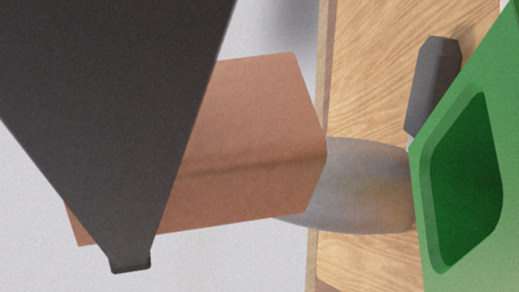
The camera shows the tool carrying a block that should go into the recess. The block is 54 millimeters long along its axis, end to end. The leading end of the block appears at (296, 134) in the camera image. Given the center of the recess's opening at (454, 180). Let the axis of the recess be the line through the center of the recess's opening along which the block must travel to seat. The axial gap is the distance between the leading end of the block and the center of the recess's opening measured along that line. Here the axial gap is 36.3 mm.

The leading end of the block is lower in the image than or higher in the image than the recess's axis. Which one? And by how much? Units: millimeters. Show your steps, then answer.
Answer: Leading end at (296, 134), recess at (454, 180)
Gap along the axis ≈ 36.3 mm
Pushed straight in, it lands at (455, 149)
Its miss has a component of 31.5 px toward the top of the picture
Scale that way ≈ 4.38 px/mm
Offset = 31.5 / 4.38 = 7.2 mm
So: higher, 7.2 mm
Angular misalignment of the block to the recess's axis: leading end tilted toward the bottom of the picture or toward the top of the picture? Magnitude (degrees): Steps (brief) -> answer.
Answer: Leading end at (296, 134)
20 mm back along its center line: (212, 146)
If it were straight, that would be at (210, 126)
The difference has a component of 19.6 px toward the bottom of the picture
At about 4.33 px/mm, that's 19.6 / 4.33 = 4.5 mm
Its rear end leans asin(4.5 / 20) = 13° that way, so its leading end points toward the top of the picture
So: up, 13°
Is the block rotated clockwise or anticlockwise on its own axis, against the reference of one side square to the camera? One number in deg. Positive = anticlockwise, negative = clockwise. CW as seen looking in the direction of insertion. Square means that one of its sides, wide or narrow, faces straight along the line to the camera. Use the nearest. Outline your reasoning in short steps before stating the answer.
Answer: Across its leading end, its midline runs from (280, 85) to (315, 189)
Square to the camera, that would run from (288, 70) to (305, 197)
So it's rolled about 33° anticlockwise
So: 33
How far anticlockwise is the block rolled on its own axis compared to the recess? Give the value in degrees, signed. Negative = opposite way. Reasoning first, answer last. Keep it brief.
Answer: Across its leading end, its midline runs from (280, 85) to (315, 189)
Matched to the recess, that would run from (280, 84) to (314, 190)
So it's rolled about 2° anticlockwise
So: 2
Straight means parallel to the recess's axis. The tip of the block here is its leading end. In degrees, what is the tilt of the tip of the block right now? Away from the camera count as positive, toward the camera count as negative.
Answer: +8°
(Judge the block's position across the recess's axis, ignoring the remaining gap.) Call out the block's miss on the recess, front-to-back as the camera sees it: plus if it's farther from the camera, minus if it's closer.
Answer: +1.5 mm
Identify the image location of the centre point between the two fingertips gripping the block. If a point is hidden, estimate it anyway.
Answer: (119, 187)
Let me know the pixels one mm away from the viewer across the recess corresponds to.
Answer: 1.9
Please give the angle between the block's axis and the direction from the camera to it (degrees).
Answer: 73°
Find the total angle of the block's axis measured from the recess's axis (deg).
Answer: 15°
